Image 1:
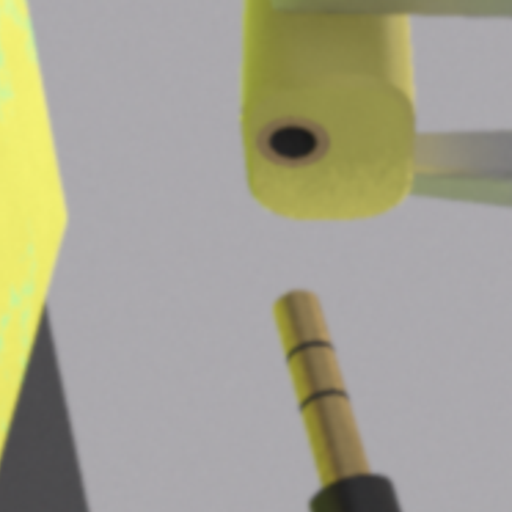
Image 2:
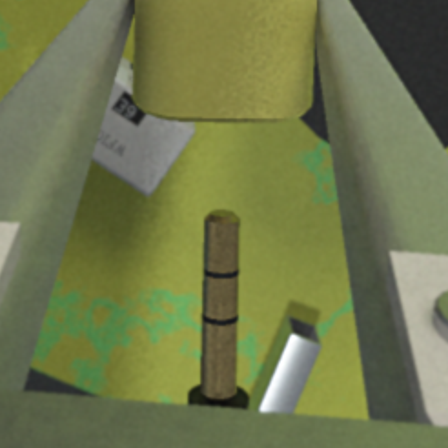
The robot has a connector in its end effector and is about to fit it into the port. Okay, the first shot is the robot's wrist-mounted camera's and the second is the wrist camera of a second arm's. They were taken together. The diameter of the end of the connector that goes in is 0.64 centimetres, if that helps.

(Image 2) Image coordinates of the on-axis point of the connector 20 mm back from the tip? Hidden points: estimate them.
[219, 333]
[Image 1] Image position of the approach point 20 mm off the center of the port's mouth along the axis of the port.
[293, 258]
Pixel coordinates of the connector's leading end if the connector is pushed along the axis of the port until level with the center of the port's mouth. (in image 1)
[293, 166]
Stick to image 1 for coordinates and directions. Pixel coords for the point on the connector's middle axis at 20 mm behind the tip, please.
[330, 426]
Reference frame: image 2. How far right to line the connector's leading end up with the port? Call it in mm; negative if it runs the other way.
-5.0
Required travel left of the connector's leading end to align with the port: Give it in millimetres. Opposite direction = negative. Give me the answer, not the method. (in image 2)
+5.0
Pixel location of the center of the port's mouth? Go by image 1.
[293, 142]
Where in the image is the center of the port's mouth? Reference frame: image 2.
[198, 86]
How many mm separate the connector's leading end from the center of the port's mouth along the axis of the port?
22.9 mm
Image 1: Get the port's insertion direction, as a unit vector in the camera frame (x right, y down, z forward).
[-0.04, -0.84, 0.54]
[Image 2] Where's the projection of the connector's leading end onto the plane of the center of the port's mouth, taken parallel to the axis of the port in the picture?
[227, 86]
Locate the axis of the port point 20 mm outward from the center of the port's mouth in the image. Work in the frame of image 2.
[194, 197]
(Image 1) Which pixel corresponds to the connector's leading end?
[293, 299]
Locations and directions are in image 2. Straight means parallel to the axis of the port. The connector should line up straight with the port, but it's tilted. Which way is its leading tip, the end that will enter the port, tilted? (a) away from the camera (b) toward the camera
a
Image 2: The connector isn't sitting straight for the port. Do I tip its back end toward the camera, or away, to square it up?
Away
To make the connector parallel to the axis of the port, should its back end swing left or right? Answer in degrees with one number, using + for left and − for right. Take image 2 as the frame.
+1.0
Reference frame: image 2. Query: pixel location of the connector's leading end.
[222, 212]
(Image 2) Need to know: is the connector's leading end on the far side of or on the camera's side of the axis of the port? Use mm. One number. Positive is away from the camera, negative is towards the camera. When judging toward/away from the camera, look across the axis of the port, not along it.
+0.6
